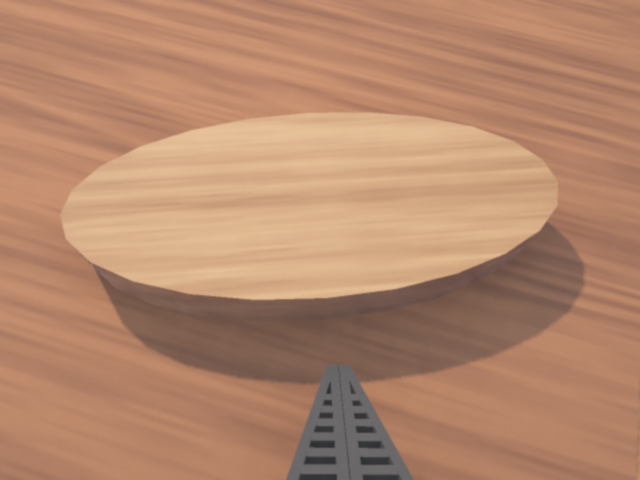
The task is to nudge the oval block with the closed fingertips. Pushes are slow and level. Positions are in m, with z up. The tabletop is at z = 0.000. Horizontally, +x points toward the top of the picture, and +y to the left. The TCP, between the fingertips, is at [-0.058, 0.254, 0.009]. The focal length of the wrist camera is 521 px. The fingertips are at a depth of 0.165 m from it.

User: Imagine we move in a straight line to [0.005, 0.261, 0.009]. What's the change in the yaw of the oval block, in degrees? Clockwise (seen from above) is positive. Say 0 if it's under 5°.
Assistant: 0
